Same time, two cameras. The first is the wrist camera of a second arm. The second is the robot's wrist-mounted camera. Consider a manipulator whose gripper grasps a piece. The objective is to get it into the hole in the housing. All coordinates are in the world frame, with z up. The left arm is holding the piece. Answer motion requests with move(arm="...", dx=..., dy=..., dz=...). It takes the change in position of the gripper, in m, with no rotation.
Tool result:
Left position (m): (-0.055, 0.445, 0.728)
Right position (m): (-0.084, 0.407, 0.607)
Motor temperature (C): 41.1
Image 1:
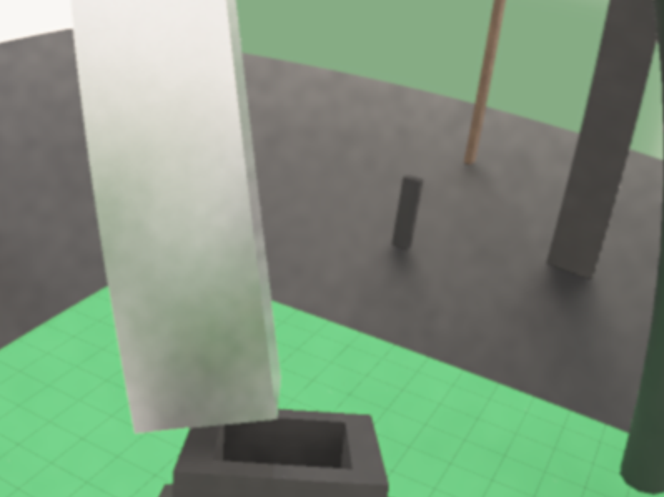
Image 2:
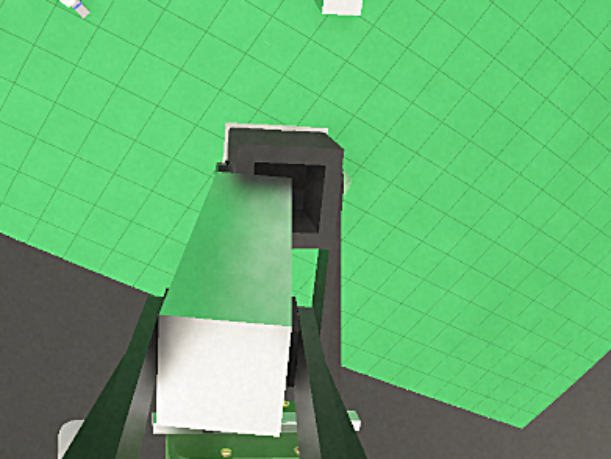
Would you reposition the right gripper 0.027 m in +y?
move(arm="right", dx=0.000, dy=0.027, dz=0.000)
